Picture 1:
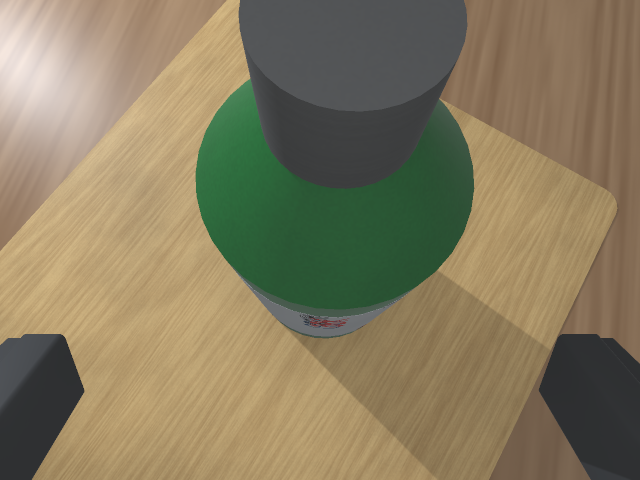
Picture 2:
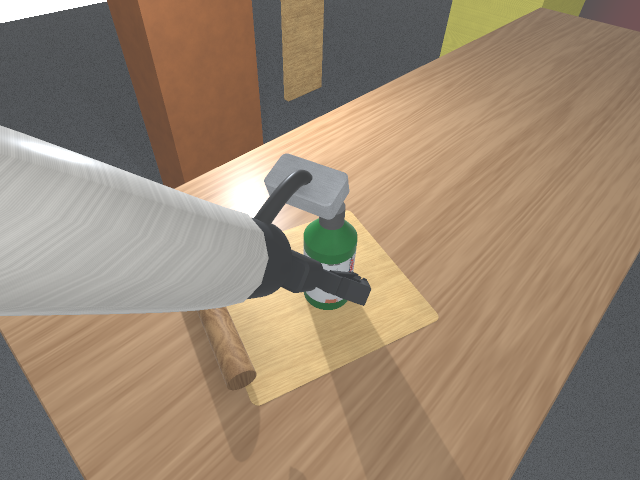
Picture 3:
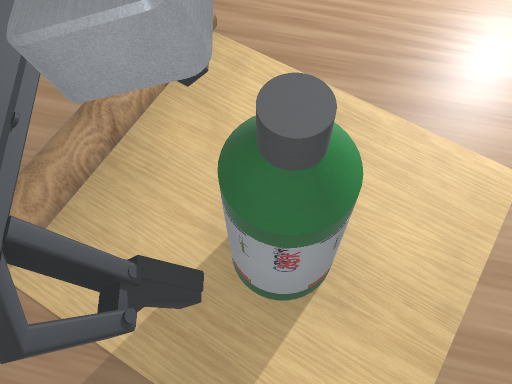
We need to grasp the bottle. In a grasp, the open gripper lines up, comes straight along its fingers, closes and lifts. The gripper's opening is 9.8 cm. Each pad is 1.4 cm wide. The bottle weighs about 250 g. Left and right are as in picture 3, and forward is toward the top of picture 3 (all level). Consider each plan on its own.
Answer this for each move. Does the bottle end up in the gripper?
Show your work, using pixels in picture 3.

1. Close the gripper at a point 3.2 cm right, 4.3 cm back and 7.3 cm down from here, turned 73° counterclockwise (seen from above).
Open fingertips: (181, 282) and (359, 330)
Their height above the table: 2.4 cm
Way in: clear.
Between the pads: nothing. They close 0.7 cm to the side of it.
Answer: No.

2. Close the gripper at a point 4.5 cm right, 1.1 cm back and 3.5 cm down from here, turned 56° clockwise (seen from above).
Open fingertips: (210, 277) and (369, 171)
Their height above the table: 6.2 cm
Way in: clear.
The fingers overlap it by 5.7 cm from their tips.
Width at the pads: 6.1 cm
Once gripped, the pads press on it head-on.
Weight: about 250 g
Center of mass: (286, 209)
The pads can hold that.
Answer: Yes.

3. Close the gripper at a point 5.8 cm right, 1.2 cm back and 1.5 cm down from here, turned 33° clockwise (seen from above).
Open fingertips: (270, 297) and (370, 128)
Their height above the table: 8.2 cm
Way in: clear.
The fingers overlap it by 5.2 cm from their tips.
Width at the pads: 6.1 cm
Once gripped, the pads press on it head-on.
Weight: about 250 g
Center of mass: (286, 209)
The pads can hold that.
Answer: Yes.

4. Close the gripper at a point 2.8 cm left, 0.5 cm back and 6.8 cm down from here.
Open fingertips: (164, 160) and (153, 324)
Their height above the table: 2.9 cm
Way in: clear.
Between the pads: nothing. They close 4.8 cm to the side of it.
Answer: No.

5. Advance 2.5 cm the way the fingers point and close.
Open fingertips: (236, 101) and (237, 286)
Their height above the table: 7.9 cm
Way in: clear.
The fingers overlap it by 1.7 cm from their tips.
They meet a corner or a slope.
That's too steep for friction to hold.
Answer: No.

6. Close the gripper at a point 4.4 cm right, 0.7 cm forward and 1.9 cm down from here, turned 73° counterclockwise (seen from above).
Open fingertips: (195, 152) and (393, 197)
Their height above the table: 7.7 cm
Way in: clear.
The fingers overlap it by 5.0 cm from their tips.
Width at the pads: 6.1 cm
Once gripped, the pads press on it head-on.
Weight: about 250 g
Center of mass: (286, 209)
The pads can hold that.
Answer: Yes.
